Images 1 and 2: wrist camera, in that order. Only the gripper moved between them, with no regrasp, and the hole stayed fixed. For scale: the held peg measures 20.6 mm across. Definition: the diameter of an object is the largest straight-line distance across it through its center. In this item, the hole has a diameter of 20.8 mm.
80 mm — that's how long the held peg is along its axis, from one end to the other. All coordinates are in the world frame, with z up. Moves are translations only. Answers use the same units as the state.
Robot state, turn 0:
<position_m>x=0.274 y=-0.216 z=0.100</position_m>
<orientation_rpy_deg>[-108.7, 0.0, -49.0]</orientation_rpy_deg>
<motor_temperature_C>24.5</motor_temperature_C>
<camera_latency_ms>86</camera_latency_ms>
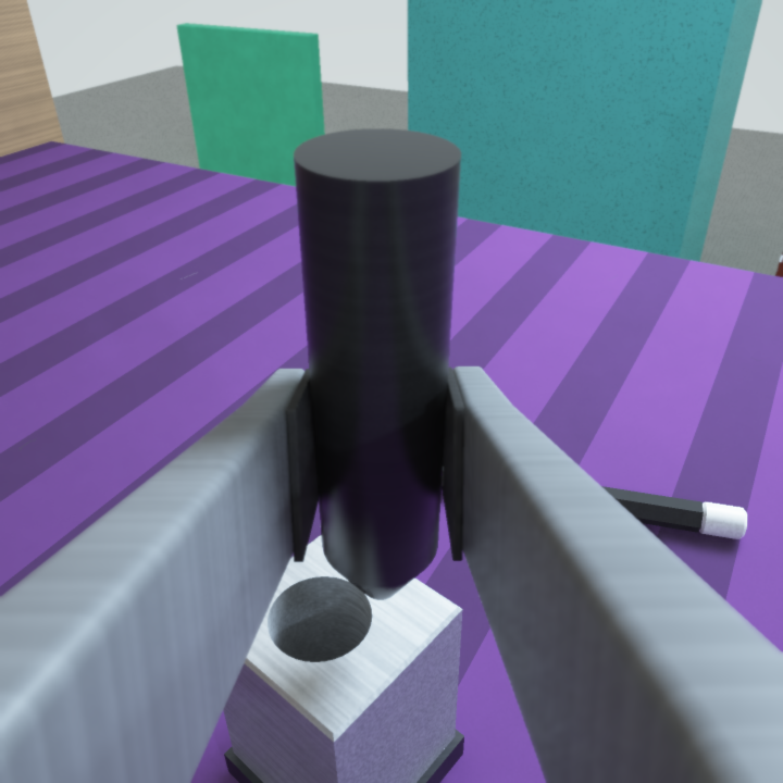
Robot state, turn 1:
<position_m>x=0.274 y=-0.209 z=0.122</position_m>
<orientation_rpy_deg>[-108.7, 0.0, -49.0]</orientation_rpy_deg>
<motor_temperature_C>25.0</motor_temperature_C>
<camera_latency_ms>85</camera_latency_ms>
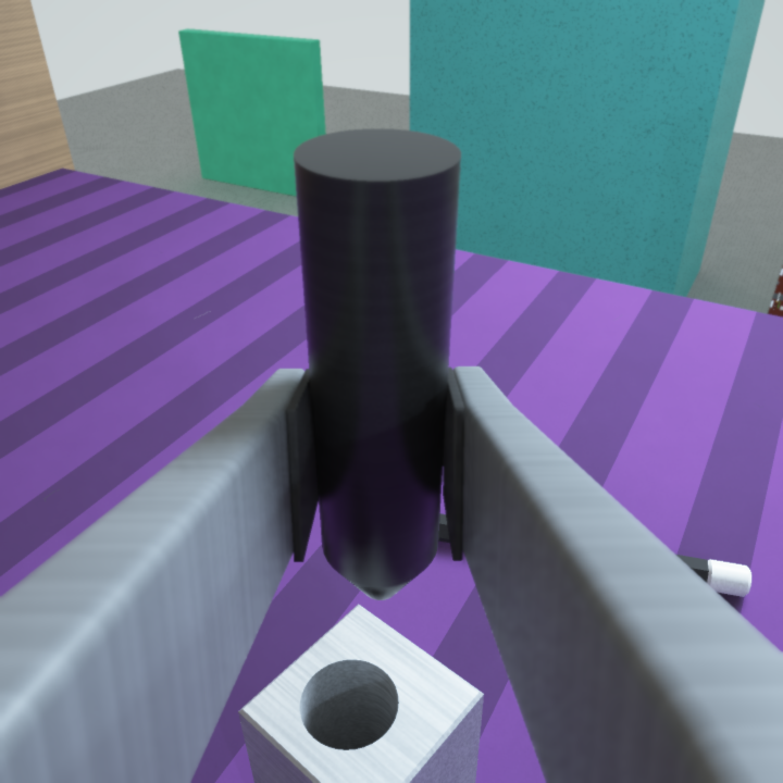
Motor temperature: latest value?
25.0 C
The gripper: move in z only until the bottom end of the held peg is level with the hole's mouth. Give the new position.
x=0.274 y=-0.209 z=0.088
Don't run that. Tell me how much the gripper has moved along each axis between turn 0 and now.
x=0.000 y=0.007 z=0.022
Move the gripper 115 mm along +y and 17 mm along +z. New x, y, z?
x=0.274 y=-0.094 z=0.139
